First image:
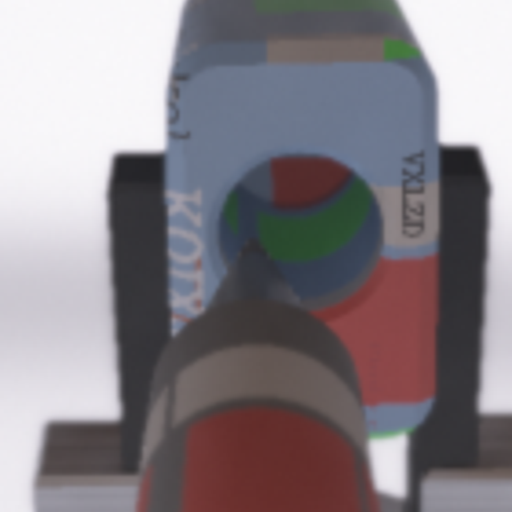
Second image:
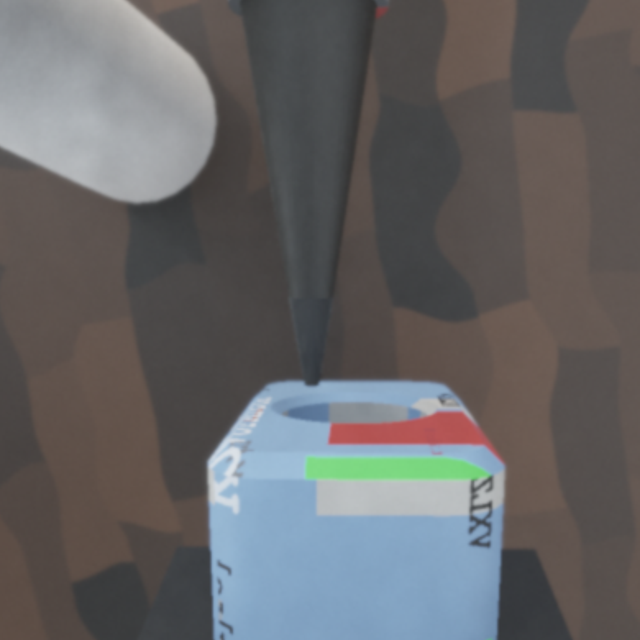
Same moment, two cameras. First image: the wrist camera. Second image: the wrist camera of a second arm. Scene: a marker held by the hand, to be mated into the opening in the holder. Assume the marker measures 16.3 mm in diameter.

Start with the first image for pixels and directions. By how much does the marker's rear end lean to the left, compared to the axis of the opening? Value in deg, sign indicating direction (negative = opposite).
0
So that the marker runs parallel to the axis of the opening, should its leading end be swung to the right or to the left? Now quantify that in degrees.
0°
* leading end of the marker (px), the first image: (253, 245)
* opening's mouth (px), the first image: (301, 237)
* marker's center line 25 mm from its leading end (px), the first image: (254, 333)
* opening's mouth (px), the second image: (354, 406)
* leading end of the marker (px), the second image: (311, 385)
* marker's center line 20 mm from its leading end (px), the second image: (310, 201)
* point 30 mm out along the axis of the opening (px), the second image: (355, 126)
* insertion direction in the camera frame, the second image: [0.00, 0.98, 0.21]
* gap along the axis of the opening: 2.4 mm
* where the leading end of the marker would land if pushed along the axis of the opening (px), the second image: (312, 405)
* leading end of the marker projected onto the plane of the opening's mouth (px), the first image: (253, 238)
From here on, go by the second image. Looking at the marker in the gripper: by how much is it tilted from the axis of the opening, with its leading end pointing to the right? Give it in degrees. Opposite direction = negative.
0
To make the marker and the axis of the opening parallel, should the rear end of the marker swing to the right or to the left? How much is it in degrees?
0°
